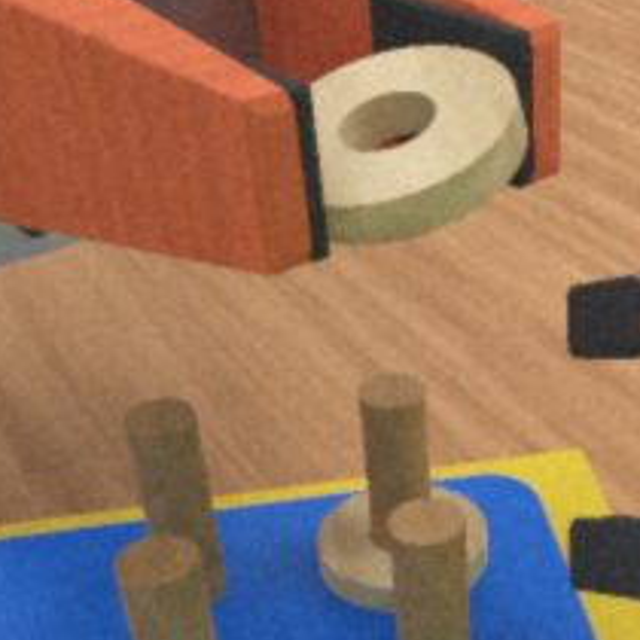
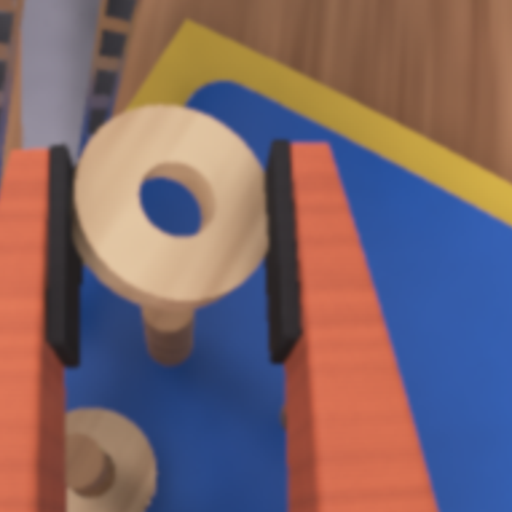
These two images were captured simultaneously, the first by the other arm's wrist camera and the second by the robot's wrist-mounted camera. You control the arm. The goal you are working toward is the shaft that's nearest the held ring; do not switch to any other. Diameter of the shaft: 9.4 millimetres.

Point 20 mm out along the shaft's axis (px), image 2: [166, 272]
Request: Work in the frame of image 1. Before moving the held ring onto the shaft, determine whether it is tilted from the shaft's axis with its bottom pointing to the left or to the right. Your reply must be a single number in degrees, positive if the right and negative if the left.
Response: 15
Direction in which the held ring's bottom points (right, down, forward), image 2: [-0.31, 0.30, 0.90]
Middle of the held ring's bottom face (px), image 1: [402, 162]
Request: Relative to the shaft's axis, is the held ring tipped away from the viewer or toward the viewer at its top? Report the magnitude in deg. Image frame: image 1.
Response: Toward, 13 degrees
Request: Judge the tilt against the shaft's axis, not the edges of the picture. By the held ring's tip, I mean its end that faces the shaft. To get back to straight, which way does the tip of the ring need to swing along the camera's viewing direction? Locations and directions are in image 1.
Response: Toward the camera
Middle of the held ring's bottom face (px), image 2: [165, 213]
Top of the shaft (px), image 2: [168, 305]
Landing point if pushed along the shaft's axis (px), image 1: [426, 521]
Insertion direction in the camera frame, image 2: [0.02, 0.30, 0.95]
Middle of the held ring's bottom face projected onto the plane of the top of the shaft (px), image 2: [168, 305]
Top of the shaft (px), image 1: [426, 520]
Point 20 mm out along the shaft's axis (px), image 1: [417, 380]
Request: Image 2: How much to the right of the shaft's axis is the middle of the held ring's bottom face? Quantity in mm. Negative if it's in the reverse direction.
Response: 0
